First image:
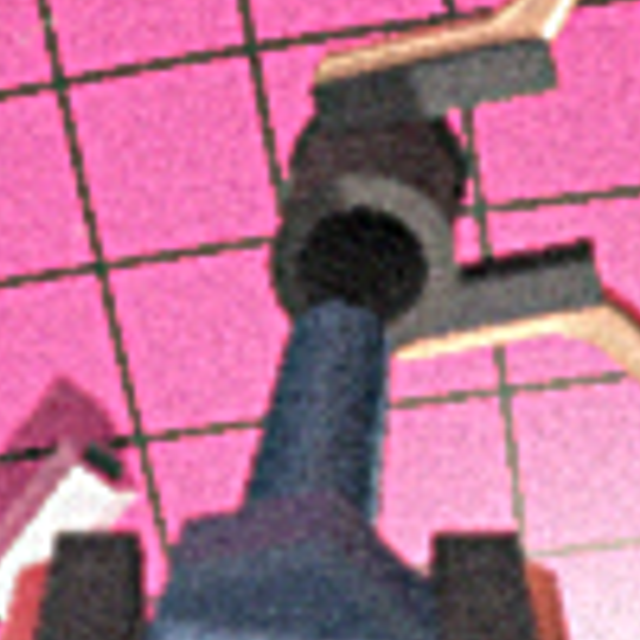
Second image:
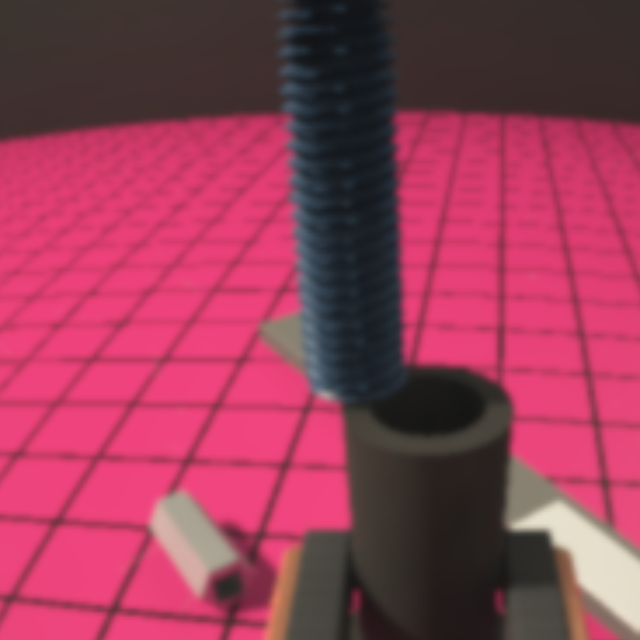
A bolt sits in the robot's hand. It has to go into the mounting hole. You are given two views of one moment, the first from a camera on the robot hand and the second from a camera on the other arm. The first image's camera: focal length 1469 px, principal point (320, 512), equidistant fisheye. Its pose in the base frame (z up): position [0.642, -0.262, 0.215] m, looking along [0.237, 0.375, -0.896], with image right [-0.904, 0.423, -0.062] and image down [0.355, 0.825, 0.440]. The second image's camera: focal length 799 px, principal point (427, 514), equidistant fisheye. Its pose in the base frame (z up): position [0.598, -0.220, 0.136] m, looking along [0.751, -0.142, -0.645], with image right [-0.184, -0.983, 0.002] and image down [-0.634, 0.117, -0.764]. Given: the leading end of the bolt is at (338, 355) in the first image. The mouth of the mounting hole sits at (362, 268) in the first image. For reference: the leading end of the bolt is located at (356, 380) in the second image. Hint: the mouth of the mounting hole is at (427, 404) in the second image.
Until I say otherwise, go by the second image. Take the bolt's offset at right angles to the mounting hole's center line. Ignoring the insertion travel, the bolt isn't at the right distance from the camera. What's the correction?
Bring it closer to the camera.
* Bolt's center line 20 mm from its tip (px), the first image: (321, 452)
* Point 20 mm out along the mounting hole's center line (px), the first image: (350, 349)
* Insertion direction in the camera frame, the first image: [0.07, -0.44, 0.89]
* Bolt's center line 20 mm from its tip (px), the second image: (344, 181)
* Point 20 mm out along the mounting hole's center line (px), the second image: (427, 198)
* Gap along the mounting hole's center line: 0 mm
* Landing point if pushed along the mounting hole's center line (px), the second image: (356, 384)
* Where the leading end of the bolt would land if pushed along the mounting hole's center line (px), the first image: (338, 353)
